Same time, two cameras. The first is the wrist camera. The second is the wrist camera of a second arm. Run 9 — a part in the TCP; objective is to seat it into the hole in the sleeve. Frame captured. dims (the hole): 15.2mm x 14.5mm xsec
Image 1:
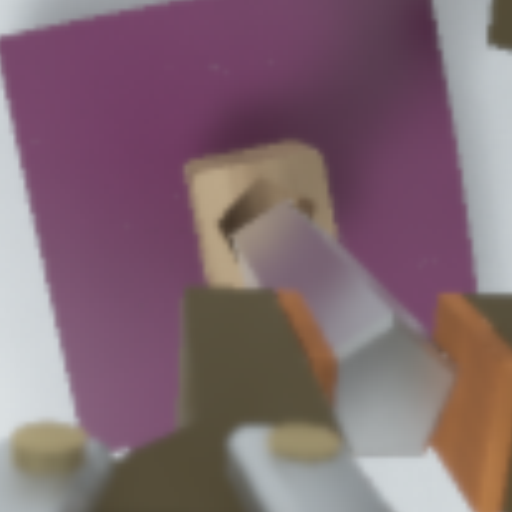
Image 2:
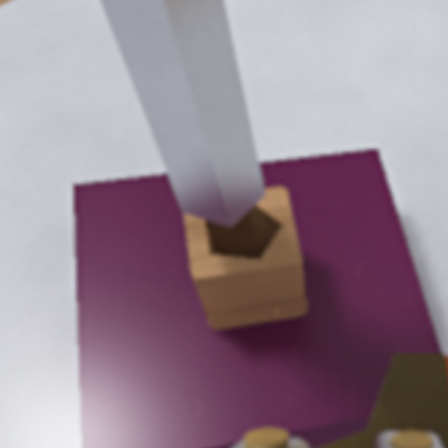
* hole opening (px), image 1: (268, 228)
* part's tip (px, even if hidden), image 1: (281, 252)
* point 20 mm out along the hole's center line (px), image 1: (289, 252)
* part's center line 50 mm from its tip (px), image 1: (359, 359)
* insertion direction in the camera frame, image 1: [0.02, -0.22, 0.97]
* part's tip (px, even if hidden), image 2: (223, 197)
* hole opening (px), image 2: (241, 230)
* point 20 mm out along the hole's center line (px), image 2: (224, 151)
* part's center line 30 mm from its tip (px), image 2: (178, 49)
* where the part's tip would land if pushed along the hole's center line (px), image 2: (231, 232)
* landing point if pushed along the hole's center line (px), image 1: (272, 240)

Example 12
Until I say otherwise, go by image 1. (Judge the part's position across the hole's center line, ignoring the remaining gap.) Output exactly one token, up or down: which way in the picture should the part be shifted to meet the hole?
up

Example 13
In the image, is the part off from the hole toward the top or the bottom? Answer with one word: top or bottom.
bottom

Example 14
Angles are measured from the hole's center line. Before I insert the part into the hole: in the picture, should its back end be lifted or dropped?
Lifted

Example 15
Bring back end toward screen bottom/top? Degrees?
Toward screen top, 2.1°

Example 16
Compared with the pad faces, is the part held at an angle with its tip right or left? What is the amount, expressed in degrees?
right, 0.1 degrees

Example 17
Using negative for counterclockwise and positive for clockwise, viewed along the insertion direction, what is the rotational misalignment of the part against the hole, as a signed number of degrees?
+13.0°

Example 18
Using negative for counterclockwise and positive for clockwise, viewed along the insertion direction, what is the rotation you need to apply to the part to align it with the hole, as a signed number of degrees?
-13.0°

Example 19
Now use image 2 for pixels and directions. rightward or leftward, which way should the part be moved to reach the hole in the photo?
rightward

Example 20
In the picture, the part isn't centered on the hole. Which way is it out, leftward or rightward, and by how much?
Leftward, 1.9 mm
